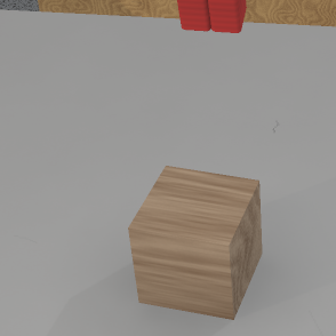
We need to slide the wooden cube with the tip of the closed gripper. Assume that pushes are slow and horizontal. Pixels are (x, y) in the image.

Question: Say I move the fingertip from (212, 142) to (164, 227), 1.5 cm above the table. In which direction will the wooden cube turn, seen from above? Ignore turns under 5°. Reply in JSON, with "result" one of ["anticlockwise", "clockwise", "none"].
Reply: {"result": "anticlockwise"}
